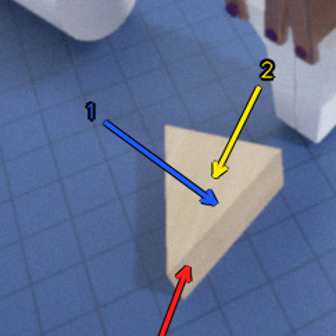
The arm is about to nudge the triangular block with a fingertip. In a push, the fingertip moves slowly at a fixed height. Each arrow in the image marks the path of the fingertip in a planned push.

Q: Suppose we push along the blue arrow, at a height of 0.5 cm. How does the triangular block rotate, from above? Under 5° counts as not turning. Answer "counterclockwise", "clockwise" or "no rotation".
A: clockwise
